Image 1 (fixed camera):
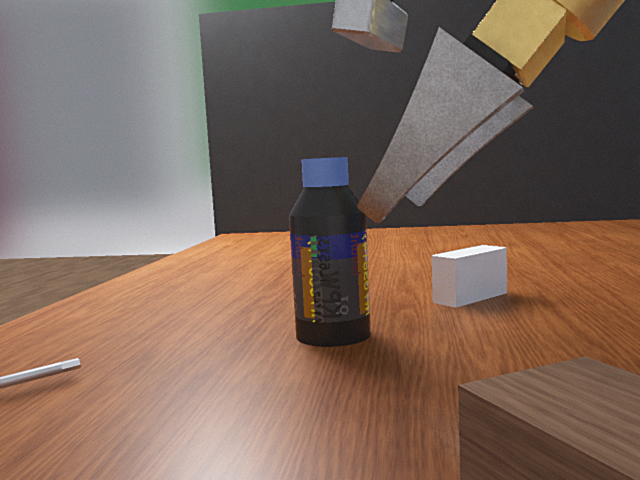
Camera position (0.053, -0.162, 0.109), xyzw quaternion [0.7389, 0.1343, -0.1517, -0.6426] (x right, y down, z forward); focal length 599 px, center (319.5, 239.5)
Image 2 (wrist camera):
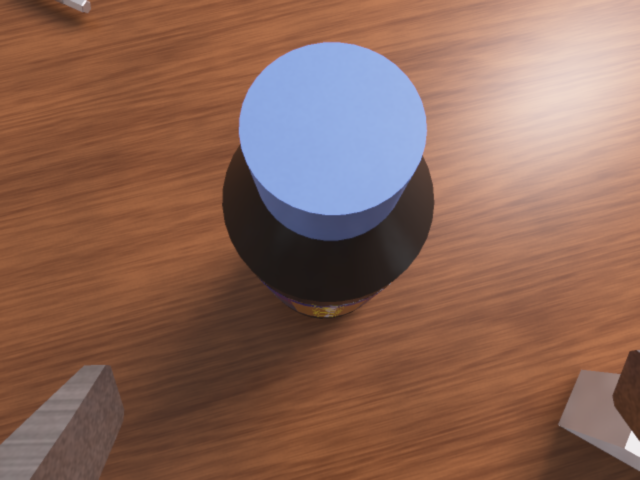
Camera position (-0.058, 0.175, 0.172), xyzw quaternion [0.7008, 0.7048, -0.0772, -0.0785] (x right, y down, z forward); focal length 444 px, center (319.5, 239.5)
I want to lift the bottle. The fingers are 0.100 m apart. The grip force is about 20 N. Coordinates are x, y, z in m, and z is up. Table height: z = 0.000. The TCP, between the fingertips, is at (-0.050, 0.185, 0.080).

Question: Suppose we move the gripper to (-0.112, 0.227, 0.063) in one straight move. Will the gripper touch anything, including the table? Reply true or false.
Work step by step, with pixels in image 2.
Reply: Path of the gripper's tip: (370, 381) to (514, 132)
Height above the table: 0.080 m to 0.063 m
After 0.037 m, a finger hits the bottle at (226, 222).
Answer: true

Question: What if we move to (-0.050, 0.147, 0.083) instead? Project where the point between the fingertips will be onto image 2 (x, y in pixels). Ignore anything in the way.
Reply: (174, 381)
